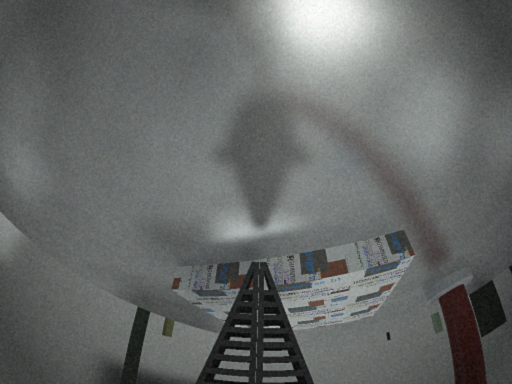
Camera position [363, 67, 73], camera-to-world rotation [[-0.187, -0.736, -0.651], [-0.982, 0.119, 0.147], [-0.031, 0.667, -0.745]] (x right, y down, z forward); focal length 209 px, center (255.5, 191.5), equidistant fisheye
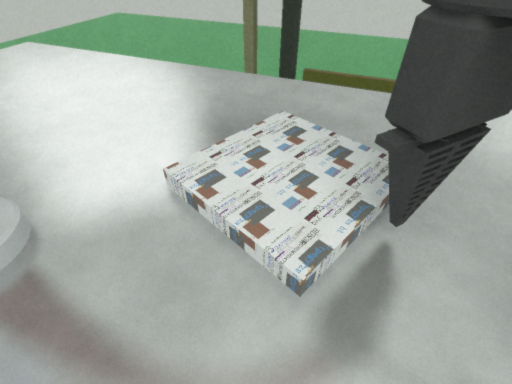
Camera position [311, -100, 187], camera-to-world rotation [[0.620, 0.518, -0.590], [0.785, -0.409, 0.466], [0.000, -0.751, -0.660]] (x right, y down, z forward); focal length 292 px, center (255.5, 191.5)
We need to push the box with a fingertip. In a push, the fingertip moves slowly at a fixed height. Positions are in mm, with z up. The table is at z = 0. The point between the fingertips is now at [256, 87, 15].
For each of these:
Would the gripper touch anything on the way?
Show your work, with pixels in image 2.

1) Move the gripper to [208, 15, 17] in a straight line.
Path of the gripper's tip: [396, 222] to [289, 226]
Height above the table: 15 mm to 17 mm
After 21 mm, a finger hits the box at [364, 218].
Answer: Yes
